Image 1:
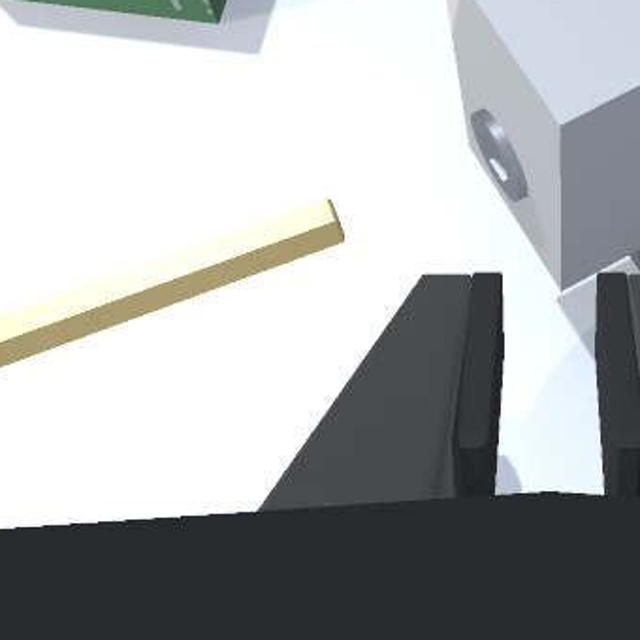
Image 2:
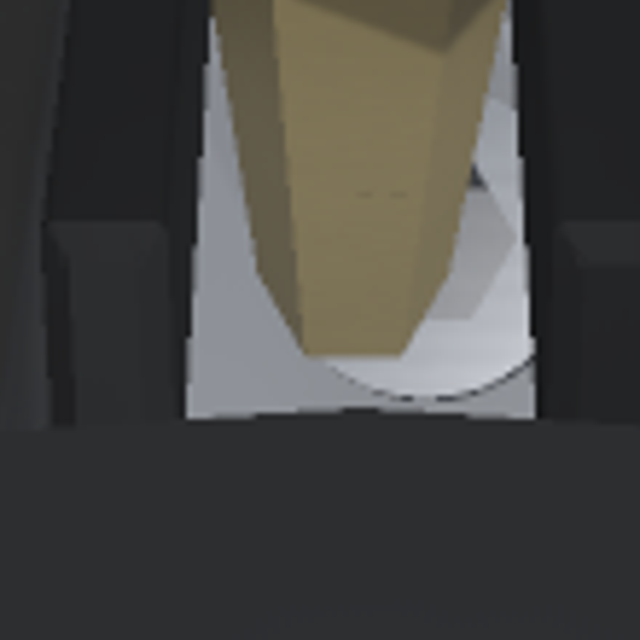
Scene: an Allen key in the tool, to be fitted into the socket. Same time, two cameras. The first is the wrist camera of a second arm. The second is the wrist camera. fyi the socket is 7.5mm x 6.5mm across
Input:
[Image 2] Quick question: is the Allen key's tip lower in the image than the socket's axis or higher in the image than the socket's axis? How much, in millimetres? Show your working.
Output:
Tip at (353, 274), socket at (425, 239)
Gap along the axis ≈ 21.6 mm
Pushed straight in, it lands at (426, 341)
Its miss has a component of 102.0 px toward the bottom of the picture
Scale that way ≈ 24.78 px/mm
Offset = 102.0 / 24.78 = 4.1 mm
Answer: lower, 4.1 mm
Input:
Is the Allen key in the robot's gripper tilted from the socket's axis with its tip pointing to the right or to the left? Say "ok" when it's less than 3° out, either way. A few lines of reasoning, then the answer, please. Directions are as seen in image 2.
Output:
Tip at (353, 274)
30 mm back along its center line: (356, 124)
If it were straight, that would be at (199, 136)
The difference has a component of 154.7 px to the right
At about 36.91 px/mm, that's 154.7 / 36.91 = 4.2 mm
Its rear end leans asin(4.2 / 30) = 8° that way, so its tip points to the left
Answer: left
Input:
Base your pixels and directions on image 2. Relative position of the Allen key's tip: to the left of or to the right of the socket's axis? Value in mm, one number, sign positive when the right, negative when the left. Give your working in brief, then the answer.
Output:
Tip at (353, 274), socket at (425, 239)
Gap along the axis ≈ 21.6 mm
Pushed straight in, it lands at (426, 341)
Its miss has a component of 0.6 px to the right
Scale that way ≈ 24.5 px/mm
Offset = 0.6 / 24.5 = 0.0 mm
Answer: 0.0
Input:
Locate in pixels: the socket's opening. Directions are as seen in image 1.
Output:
(494, 158)
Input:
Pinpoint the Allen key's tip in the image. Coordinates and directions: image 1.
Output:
(338, 218)
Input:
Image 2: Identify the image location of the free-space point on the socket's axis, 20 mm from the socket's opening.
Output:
(359, 163)
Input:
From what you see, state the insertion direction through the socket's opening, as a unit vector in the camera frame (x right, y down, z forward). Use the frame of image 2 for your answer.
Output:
[0.14, 0.27, 0.95]
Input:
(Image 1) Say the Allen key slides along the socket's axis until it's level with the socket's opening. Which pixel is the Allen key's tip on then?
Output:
(492, 141)
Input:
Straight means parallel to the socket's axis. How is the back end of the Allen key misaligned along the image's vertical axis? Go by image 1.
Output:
Tilted up
